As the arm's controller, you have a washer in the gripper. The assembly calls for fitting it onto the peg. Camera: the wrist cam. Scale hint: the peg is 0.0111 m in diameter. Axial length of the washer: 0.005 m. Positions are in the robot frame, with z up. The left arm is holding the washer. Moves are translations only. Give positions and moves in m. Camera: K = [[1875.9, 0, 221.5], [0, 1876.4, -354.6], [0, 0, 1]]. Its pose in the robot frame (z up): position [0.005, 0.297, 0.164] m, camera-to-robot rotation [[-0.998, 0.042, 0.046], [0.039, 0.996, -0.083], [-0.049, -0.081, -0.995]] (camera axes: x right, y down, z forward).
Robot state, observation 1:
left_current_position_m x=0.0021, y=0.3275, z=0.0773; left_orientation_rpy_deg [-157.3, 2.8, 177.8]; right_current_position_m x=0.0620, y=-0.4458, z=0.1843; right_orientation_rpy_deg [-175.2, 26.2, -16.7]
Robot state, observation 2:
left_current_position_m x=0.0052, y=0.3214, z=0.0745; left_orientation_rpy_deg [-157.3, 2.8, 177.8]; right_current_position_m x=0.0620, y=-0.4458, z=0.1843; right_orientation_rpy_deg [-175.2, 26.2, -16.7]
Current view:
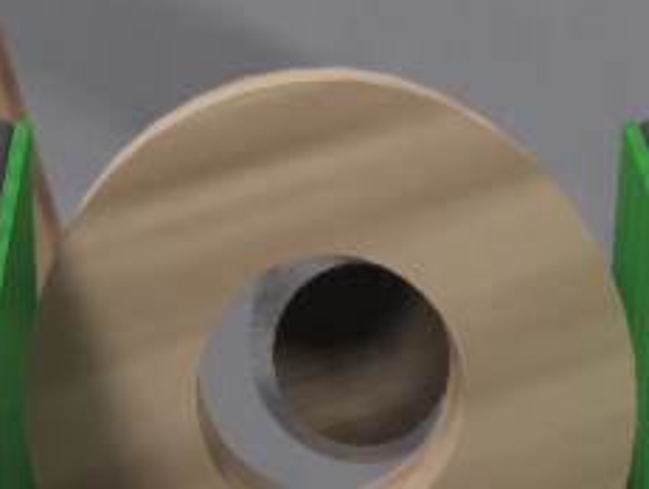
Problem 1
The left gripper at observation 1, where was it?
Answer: x=0.0021, y=0.3275, z=0.0773

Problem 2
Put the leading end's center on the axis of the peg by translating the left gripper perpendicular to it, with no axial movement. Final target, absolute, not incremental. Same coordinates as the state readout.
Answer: x=0.0034, y=0.3225, z=0.0745

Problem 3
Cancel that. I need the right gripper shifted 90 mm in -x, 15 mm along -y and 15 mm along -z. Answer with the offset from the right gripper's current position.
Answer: x=-0.0900, y=-0.0150, z=-0.0150
